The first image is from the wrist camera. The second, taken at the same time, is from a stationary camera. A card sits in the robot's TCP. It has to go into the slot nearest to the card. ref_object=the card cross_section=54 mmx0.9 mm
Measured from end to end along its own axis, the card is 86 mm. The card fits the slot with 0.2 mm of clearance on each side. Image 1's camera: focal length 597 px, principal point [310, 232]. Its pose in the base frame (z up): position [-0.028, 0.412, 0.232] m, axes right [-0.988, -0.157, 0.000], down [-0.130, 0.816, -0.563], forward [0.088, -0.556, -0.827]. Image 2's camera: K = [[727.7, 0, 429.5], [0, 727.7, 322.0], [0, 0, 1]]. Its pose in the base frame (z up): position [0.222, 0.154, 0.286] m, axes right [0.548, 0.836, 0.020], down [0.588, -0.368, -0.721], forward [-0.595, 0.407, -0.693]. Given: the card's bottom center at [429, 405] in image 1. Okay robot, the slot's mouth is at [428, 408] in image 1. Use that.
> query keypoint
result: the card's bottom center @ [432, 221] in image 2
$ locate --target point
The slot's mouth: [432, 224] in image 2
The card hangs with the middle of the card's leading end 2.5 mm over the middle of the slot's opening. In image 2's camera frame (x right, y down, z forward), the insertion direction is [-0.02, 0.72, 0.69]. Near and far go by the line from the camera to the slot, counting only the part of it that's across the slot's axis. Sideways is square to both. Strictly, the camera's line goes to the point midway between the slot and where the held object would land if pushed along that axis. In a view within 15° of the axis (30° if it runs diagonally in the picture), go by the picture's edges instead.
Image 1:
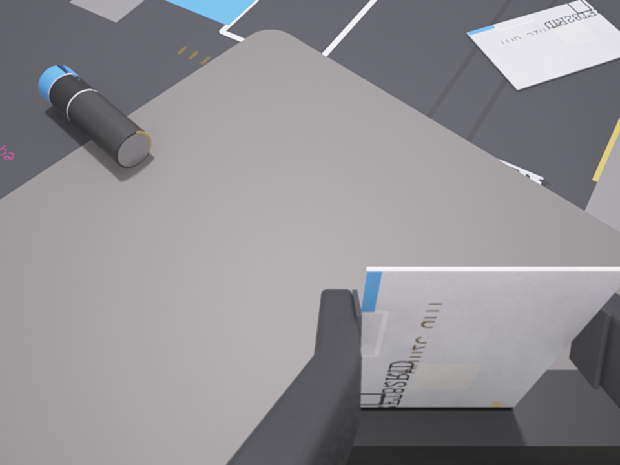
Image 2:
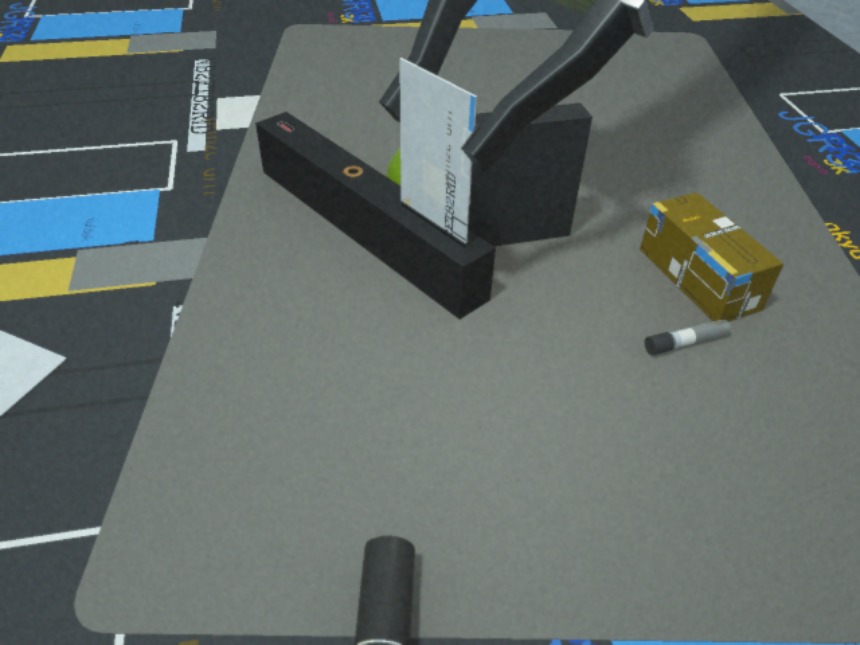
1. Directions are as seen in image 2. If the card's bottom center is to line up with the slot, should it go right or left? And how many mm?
0.0 mm
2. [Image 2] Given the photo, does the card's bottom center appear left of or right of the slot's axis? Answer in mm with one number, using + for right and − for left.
0.0
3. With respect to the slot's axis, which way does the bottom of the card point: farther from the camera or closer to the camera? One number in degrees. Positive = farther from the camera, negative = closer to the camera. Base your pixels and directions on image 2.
0
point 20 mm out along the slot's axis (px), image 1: [439, 386]
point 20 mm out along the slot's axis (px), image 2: [433, 195]
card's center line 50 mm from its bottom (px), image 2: [434, 142]
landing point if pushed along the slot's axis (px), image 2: [432, 224]
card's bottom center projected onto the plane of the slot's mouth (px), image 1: [428, 408]
